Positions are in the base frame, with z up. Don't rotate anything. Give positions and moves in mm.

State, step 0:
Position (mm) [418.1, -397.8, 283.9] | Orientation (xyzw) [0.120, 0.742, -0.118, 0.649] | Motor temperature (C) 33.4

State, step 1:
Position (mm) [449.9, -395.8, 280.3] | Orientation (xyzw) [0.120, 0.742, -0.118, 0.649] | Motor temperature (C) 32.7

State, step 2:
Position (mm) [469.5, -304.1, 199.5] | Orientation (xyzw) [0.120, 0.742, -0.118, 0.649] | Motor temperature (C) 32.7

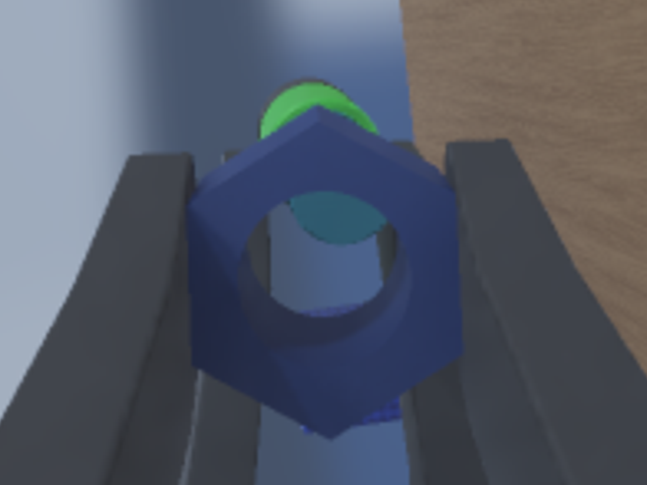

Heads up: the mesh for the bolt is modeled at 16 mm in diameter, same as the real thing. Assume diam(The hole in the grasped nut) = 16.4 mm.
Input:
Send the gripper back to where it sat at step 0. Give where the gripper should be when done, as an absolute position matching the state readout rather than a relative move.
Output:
[418.1, -397.8, 283.9]
